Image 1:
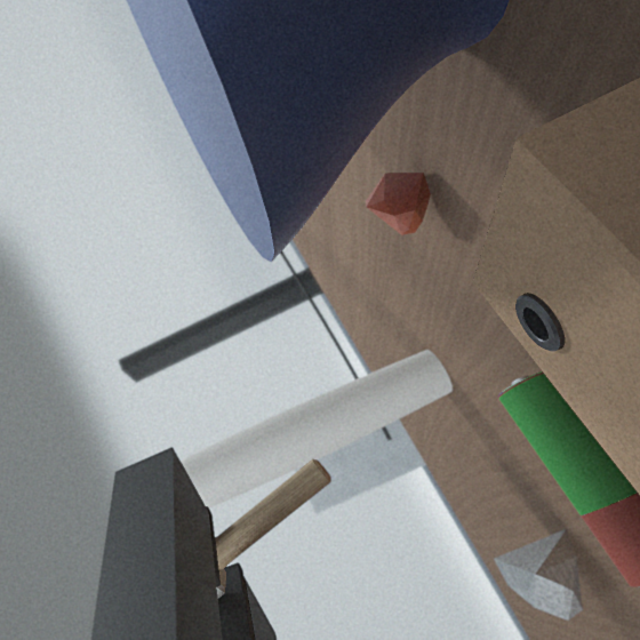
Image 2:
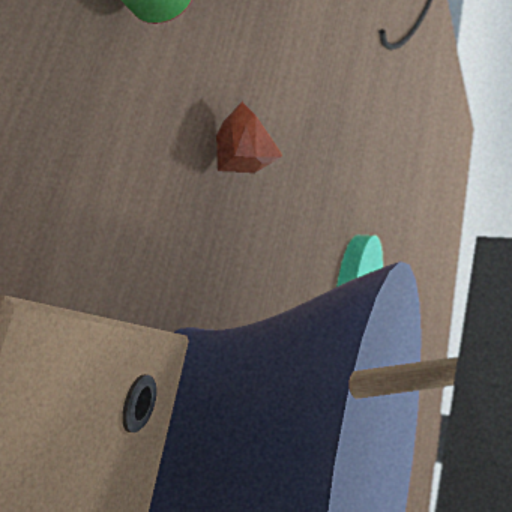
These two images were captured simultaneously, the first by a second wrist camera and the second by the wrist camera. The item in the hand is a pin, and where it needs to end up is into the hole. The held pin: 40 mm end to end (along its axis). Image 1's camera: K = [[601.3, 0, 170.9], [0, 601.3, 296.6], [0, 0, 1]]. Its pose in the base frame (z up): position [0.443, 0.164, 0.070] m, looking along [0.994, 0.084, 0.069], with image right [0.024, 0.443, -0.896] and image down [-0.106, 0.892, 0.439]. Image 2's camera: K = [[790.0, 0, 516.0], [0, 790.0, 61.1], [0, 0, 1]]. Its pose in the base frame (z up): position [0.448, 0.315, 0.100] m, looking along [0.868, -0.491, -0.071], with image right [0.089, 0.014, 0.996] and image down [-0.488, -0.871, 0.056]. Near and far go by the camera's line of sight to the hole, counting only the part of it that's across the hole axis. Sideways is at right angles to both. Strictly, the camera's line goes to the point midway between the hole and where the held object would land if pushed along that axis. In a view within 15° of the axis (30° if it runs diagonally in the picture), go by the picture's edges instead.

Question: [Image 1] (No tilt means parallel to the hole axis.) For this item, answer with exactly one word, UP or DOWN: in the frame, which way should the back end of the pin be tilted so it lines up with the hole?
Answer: UP
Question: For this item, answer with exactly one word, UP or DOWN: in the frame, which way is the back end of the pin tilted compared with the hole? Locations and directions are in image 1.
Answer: DOWN
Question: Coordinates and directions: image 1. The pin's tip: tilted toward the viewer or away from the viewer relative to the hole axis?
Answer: toward
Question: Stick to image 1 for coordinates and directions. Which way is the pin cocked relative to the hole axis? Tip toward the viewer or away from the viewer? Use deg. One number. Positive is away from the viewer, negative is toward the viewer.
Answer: -8.2
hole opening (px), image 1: [534, 324]
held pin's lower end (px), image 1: [324, 468]
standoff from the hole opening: 36 mm
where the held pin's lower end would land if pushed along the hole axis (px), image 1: [547, 366]
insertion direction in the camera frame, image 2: [-1.00, -0.06, 0.07]
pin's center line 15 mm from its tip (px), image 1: [249, 528]
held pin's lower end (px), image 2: [353, 385]
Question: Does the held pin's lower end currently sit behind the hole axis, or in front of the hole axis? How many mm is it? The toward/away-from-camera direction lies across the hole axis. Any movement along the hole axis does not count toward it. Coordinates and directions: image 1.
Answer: 4 mm behind
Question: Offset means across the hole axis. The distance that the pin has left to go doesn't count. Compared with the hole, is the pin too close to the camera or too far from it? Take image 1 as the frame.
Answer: Too far
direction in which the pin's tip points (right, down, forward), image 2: [-0.97, 0.20, 0.17]
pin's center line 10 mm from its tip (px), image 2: [411, 377]
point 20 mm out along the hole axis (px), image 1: [407, 383]
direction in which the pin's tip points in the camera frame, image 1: [0.74, -0.66, -0.12]
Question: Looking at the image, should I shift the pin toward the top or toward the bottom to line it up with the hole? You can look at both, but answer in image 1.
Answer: Shift it toward the top of the image.
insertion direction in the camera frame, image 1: [0.90, -0.44, -0.07]
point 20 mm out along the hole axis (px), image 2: [258, 413]
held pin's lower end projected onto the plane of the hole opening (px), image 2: [139, 366]
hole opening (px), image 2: [144, 403]
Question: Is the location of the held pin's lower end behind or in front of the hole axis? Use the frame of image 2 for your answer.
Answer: in front
